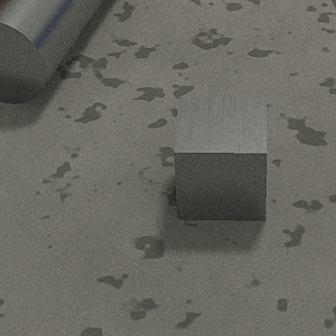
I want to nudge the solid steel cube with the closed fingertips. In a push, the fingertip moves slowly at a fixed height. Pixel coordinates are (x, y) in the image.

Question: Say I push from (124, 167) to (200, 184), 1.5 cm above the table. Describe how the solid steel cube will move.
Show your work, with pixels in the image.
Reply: In the image, it goes mostly right.
The center of mass is at (222, 158).
The push's line passes below the center of mass.
Pushing right, below the center of mass, turns it counterclockwise.
Answer: It slides, and turns counterclockwise by about 40° (seen from above).
